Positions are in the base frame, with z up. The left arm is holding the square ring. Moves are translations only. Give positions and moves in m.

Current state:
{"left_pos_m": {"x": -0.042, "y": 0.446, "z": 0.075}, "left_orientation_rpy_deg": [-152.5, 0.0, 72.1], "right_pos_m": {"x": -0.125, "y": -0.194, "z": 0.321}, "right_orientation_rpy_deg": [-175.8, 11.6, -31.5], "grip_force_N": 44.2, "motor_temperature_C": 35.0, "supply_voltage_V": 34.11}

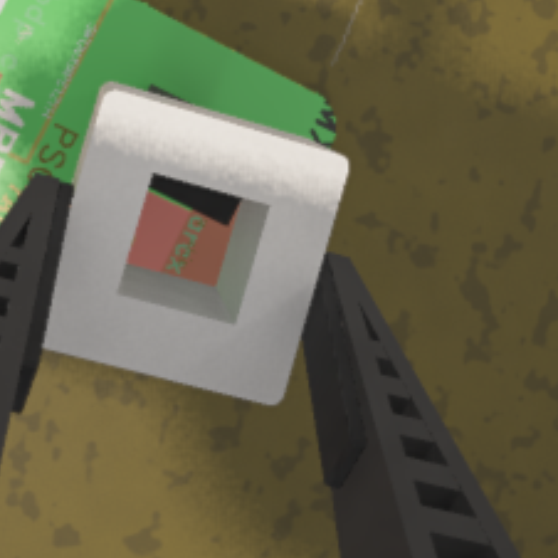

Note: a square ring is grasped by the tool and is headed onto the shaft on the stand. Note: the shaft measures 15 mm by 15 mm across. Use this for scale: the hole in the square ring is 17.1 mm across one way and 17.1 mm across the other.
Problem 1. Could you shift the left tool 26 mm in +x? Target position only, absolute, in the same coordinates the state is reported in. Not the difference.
{"x": -0.016, "y": 0.446, "z": 0.075}
